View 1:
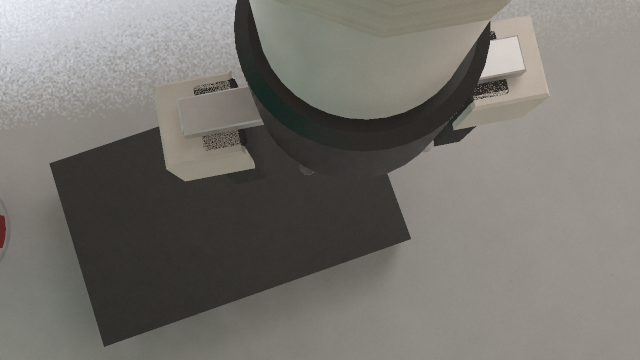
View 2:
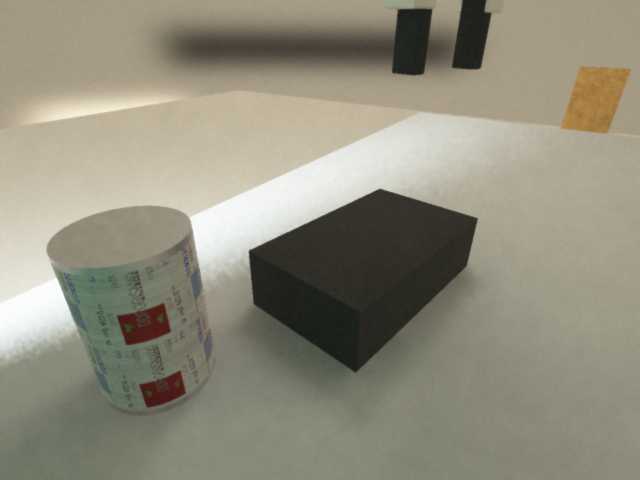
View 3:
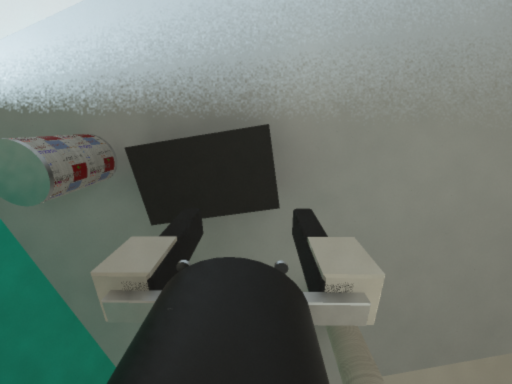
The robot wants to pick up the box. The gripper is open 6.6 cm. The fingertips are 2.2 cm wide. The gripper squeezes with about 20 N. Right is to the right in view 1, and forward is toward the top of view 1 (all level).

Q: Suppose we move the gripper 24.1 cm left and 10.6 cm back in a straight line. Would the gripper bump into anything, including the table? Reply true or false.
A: false
